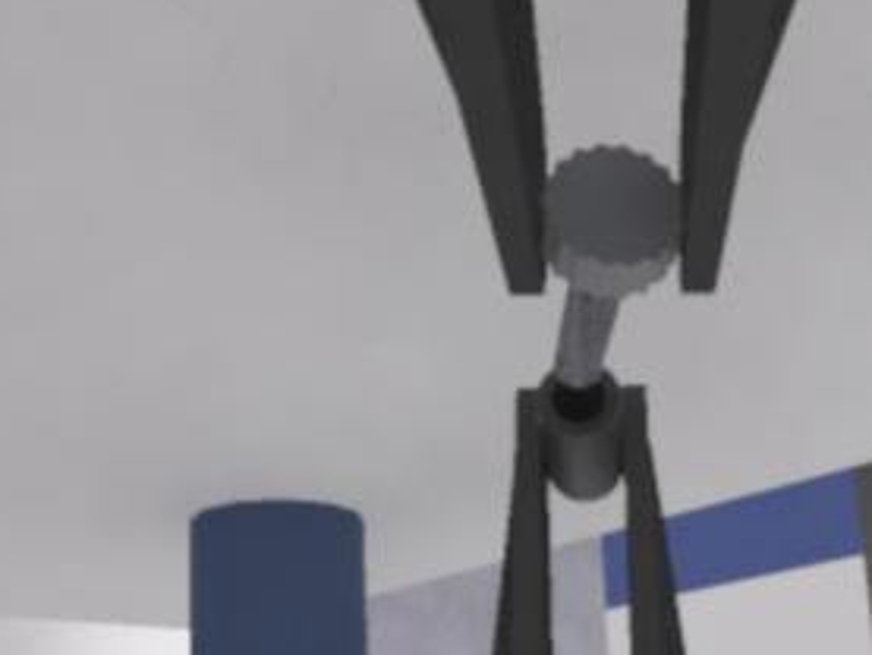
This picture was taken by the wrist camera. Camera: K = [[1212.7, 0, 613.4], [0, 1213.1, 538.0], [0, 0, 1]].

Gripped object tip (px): (577, 366)
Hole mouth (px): (578, 397)
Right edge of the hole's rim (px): (606, 395)
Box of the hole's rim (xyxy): [551, 372, 606, 423]
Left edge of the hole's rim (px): (550, 400)
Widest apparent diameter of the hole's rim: 56 px
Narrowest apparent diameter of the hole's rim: 51 px
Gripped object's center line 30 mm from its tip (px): (613, 211)
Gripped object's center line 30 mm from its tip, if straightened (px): (564, 230)
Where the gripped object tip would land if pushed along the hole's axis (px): (578, 381)

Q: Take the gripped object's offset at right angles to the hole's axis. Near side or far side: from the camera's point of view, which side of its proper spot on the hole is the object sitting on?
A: Far side

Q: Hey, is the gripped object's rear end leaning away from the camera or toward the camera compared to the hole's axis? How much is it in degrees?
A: Away, 4°
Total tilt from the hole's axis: 10°
